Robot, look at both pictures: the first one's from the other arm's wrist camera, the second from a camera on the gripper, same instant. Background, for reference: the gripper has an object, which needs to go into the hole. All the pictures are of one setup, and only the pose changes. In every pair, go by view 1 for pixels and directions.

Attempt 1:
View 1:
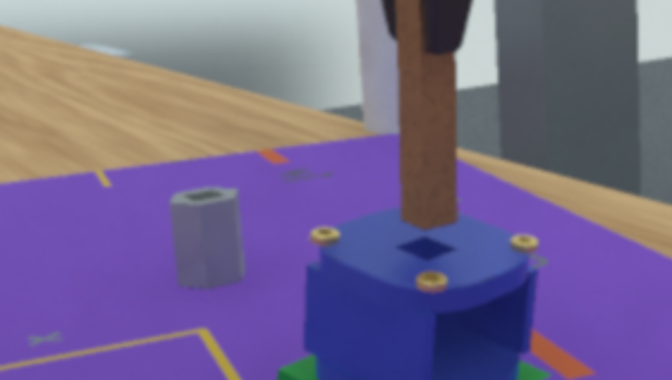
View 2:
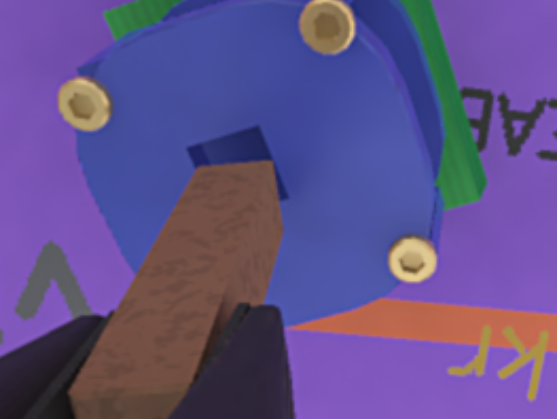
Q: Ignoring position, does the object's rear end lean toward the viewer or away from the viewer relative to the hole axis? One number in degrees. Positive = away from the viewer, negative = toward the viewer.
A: 3.4
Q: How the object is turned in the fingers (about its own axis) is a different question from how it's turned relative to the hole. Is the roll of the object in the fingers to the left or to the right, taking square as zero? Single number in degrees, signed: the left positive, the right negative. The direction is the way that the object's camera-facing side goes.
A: 0.0
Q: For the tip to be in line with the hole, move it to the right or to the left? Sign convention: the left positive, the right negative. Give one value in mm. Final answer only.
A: 0.3
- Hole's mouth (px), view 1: [426, 248]
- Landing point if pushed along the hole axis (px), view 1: [427, 244]

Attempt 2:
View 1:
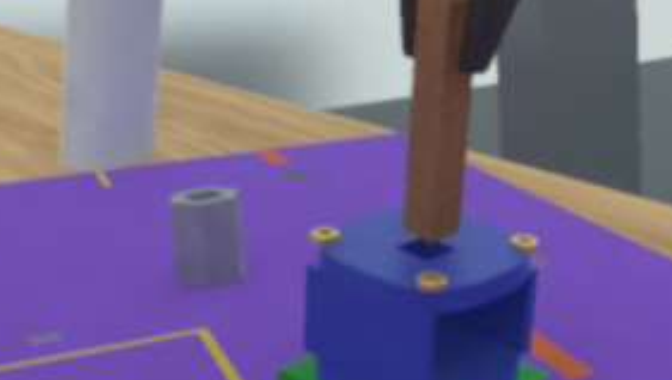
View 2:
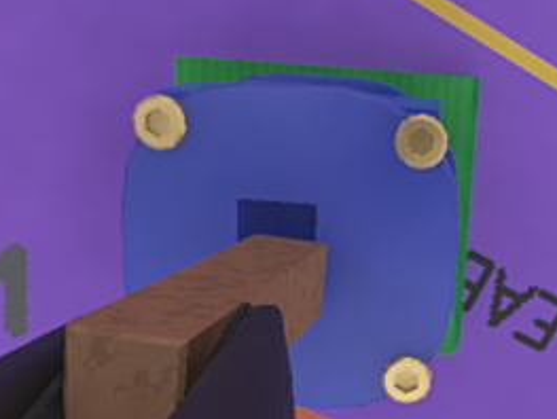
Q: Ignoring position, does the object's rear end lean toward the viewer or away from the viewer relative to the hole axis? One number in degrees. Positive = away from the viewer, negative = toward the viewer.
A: -5.6
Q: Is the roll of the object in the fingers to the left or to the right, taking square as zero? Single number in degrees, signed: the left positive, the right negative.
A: 11.2
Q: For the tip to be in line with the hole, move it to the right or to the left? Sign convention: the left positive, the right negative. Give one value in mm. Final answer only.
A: 0.8
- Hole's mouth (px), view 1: [426, 248]
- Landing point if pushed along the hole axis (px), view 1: [430, 241]

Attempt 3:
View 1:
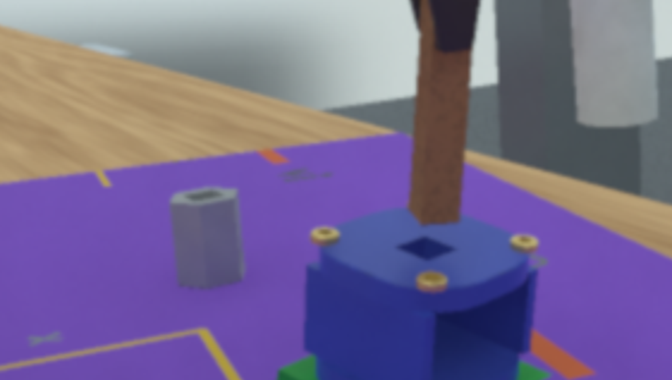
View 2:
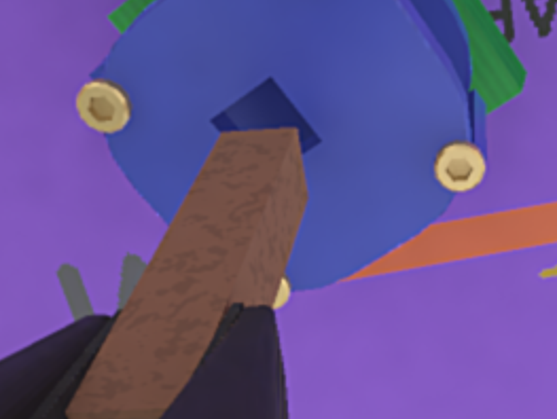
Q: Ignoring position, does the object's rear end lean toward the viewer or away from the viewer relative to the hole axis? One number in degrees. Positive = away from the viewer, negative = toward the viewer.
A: -0.1
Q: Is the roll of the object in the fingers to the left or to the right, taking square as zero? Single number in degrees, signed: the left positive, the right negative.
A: 0.0
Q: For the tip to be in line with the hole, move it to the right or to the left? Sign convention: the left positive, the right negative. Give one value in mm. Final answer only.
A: 1.2
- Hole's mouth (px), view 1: [426, 248]
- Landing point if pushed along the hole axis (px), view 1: [431, 246]
